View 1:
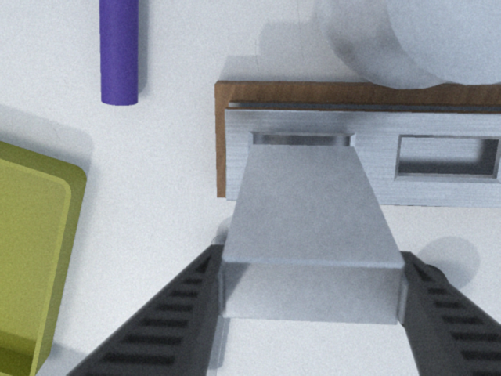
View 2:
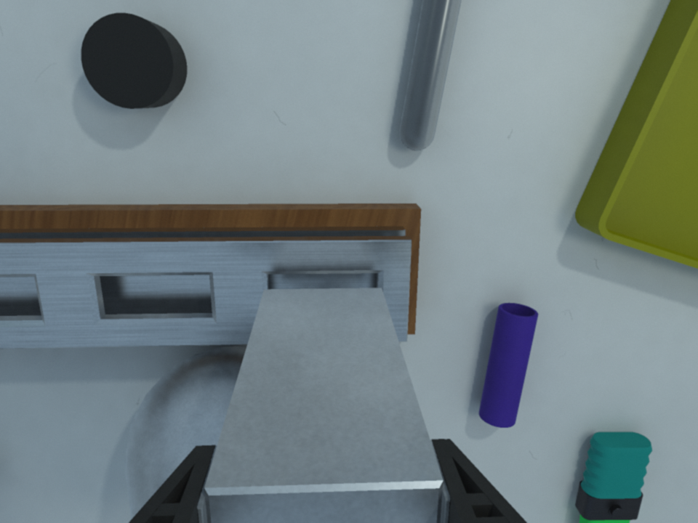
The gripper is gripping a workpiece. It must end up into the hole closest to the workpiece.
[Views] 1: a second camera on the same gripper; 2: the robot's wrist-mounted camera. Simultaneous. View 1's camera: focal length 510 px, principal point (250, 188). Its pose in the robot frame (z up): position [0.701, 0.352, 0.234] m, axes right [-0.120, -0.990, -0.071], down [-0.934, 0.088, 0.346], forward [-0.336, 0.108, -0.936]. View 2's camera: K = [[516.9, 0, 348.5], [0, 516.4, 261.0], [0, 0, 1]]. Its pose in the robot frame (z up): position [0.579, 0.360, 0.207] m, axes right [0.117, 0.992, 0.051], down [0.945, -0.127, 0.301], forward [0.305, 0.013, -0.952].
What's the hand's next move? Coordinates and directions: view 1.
It's lined up and straight, so slide it straight in.
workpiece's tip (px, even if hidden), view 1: (301, 164)
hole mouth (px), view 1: (300, 155)
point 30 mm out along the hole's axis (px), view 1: (302, 181)
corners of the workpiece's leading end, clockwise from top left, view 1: (253, 145), (351, 147), (348, 182), (253, 179)
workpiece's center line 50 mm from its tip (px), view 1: (305, 218)
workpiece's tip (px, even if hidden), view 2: (323, 309)
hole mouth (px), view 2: (323, 296)
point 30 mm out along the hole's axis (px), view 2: (323, 335)
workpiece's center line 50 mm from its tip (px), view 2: (324, 394)
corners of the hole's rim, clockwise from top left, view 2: (266, 275), (378, 274), (377, 317), (268, 318)
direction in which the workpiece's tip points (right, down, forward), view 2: [-0.05, -0.30, 0.95]
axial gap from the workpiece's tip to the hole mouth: 10.9 mm
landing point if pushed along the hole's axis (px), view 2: (323, 297)
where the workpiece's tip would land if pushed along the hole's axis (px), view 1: (300, 155)
